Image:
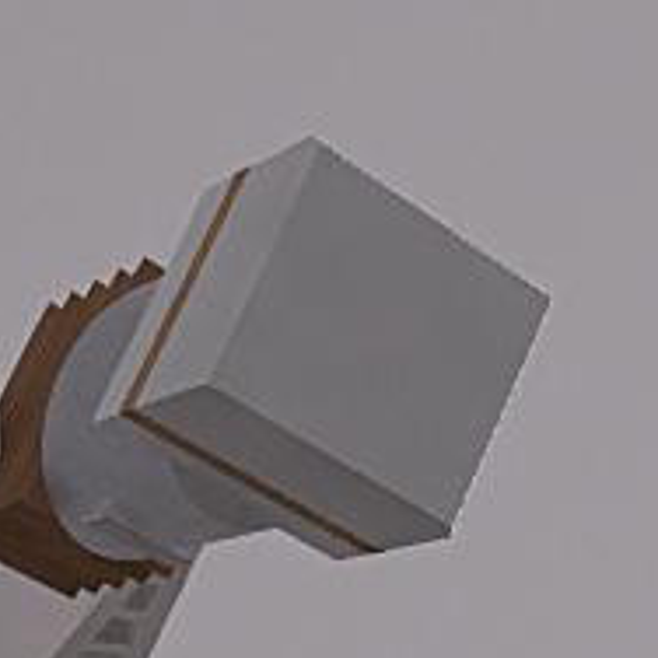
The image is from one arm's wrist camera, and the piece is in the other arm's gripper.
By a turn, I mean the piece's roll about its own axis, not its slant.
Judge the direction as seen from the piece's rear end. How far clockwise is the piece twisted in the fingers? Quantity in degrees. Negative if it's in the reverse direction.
-22
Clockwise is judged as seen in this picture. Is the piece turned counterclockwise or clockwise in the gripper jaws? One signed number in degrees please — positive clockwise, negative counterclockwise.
22
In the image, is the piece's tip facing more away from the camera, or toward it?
toward
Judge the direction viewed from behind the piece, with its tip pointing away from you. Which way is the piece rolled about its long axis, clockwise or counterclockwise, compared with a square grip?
counterclockwise
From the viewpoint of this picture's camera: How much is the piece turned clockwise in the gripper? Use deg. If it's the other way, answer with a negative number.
22
